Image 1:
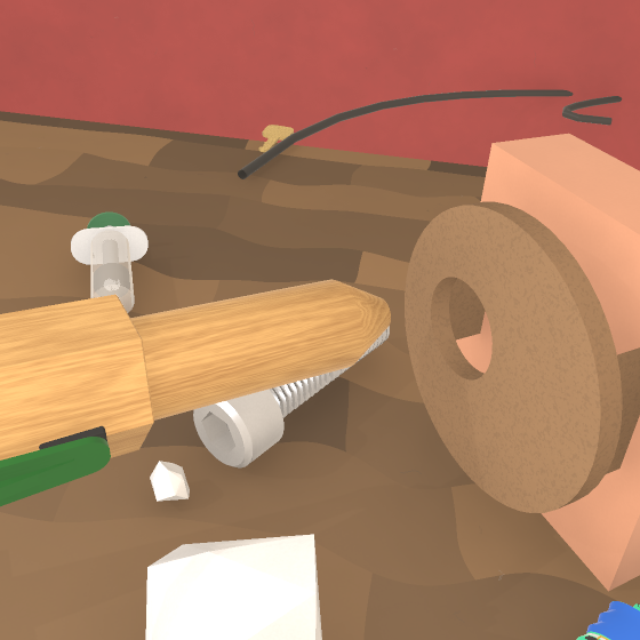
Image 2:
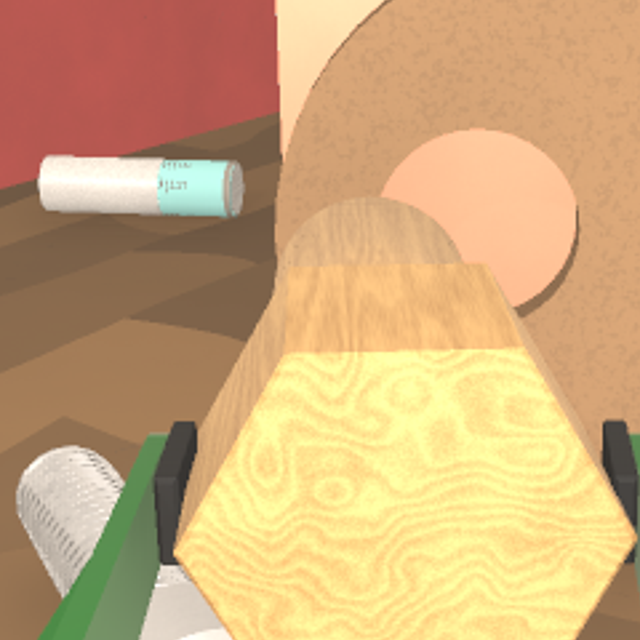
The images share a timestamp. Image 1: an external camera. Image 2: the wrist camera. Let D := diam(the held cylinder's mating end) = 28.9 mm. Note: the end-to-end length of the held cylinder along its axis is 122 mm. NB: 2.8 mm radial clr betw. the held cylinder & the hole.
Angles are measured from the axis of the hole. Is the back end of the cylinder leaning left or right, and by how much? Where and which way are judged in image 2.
Right, 4°

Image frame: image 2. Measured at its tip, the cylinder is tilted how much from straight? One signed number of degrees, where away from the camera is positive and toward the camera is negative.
+4°

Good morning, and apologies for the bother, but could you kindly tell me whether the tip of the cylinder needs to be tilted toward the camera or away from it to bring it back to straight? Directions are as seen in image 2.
Toward

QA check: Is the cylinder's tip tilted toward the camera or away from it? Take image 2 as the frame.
The tip is tilted 4° away from the camera.

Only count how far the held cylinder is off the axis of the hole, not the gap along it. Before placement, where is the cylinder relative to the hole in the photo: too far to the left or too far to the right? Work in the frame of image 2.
It's too far to the left.

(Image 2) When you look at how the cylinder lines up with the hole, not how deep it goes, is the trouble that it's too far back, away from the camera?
Yes
